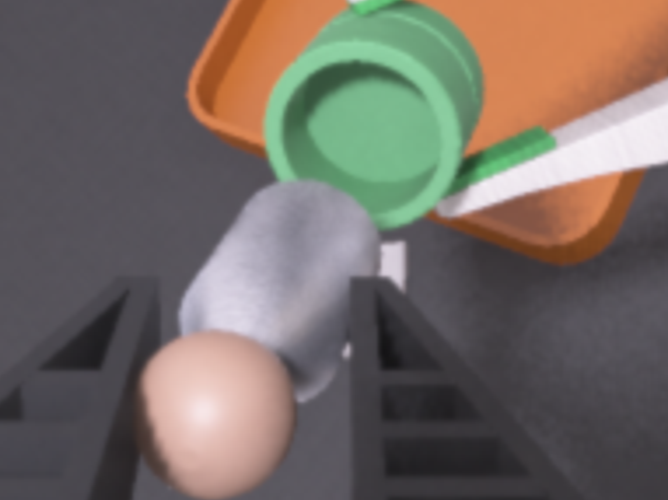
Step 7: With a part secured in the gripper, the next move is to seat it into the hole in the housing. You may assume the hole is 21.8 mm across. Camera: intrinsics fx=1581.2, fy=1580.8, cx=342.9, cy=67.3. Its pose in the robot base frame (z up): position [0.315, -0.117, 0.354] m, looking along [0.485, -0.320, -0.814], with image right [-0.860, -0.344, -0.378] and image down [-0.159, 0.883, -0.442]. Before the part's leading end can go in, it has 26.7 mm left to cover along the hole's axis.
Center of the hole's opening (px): (360, 138)
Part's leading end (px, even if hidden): (309, 247)
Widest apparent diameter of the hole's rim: 165 px
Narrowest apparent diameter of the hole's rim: 150 px
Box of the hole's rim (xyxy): [281, 60, 441, 214]
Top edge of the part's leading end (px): (308, 181)
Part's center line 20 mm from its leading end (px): (262, 329)
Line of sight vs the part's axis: 30°
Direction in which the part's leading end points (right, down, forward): [0.22, -0.33, 0.92]
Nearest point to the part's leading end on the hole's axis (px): (310, 216)
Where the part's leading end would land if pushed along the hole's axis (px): (358, 166)

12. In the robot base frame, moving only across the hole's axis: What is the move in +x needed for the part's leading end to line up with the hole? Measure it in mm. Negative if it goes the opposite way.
-0.2

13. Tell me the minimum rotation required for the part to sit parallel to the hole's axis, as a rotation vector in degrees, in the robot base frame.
[2, 0, 0]

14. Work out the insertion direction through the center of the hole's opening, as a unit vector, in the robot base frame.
[0.30, -0.64, -0.71]

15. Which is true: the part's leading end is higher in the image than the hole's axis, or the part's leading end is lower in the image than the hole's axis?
Lower

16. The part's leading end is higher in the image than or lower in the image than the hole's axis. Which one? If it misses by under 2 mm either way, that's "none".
Lower

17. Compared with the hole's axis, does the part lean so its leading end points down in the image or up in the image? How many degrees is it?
2° up

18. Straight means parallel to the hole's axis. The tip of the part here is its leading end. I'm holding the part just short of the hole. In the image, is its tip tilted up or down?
Up
